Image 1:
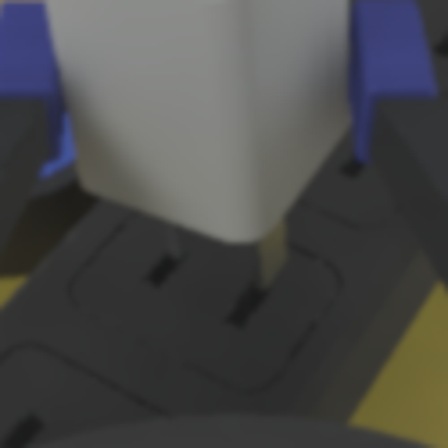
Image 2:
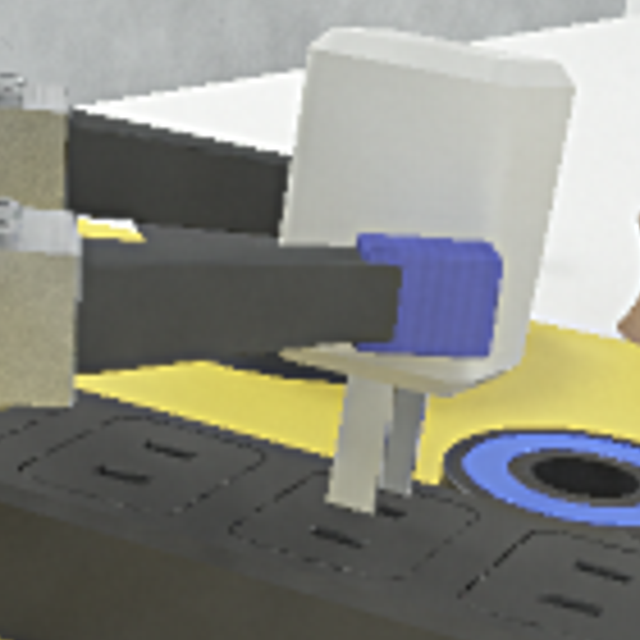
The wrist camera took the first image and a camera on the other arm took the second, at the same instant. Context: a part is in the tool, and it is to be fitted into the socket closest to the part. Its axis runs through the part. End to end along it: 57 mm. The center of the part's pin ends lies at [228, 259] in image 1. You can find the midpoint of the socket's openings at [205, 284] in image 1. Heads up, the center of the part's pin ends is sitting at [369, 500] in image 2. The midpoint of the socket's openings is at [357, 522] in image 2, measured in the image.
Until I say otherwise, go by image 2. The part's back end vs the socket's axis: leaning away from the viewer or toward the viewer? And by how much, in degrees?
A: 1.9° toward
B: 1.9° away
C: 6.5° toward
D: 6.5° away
D
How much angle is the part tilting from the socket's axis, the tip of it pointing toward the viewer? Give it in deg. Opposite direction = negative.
+6.5
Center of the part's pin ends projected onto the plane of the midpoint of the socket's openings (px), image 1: [227, 280]
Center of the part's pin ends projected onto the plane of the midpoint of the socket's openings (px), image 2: [365, 531]
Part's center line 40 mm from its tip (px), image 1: [202, 18]
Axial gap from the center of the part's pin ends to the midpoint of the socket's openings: 4.4 mm
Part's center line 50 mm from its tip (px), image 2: [438, 105]
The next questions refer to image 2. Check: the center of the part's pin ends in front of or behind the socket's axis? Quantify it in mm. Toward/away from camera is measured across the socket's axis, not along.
In front, 2.8 mm
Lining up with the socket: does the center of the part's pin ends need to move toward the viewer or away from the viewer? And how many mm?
Away, 2.8 mm
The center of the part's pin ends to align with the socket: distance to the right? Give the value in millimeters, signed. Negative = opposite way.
-1.2
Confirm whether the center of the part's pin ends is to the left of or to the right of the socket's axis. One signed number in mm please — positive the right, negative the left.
+1.2
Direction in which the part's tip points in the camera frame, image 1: [0.10, 0.79, 0.60]
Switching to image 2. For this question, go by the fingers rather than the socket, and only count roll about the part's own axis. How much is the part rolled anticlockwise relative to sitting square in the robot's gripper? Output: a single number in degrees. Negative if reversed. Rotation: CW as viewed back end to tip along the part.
-31.7
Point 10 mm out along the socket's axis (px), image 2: [366, 451]
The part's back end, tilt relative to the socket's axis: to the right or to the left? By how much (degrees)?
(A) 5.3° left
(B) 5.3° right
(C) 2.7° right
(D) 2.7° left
C
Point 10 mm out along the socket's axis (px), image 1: [207, 235]
